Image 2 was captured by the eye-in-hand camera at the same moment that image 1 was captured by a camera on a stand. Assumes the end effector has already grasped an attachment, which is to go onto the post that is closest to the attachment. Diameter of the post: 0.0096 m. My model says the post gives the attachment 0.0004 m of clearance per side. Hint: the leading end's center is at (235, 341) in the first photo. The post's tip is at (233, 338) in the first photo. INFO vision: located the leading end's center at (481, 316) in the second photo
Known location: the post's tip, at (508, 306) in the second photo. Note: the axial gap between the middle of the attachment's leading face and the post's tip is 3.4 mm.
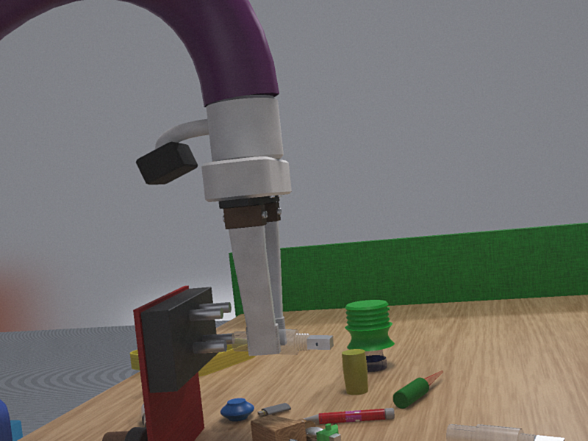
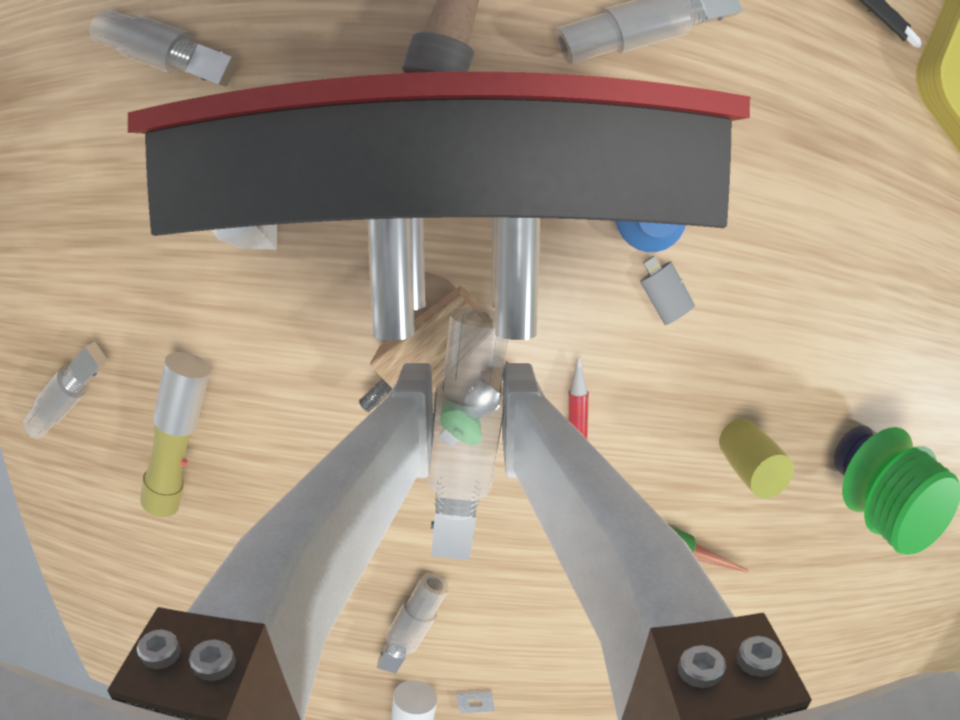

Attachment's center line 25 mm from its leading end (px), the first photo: (262, 341)
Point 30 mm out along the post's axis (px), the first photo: (266, 336)
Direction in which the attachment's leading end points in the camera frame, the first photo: [-0.96, 0.04, 0.27]
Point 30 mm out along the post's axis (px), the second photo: (506, 405)
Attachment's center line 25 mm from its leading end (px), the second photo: (470, 396)
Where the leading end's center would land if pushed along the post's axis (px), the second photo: (481, 305)
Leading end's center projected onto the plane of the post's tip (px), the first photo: (231, 341)
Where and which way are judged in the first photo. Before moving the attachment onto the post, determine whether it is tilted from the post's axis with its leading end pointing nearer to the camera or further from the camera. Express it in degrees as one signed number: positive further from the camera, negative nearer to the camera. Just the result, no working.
+6
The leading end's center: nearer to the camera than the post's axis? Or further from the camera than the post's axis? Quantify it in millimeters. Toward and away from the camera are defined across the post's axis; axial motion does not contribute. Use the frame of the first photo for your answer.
7.3 mm nearer
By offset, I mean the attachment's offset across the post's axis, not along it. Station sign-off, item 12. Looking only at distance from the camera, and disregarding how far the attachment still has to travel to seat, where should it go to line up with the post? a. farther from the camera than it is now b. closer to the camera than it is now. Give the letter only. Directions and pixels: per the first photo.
a
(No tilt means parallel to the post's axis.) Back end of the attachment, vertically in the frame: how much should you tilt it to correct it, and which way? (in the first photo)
4°, up
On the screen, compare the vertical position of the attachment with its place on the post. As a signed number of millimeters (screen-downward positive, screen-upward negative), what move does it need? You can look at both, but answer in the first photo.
-2.5 mm
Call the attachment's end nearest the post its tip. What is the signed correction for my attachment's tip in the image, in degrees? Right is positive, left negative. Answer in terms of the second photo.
-7°
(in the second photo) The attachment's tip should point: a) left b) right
a
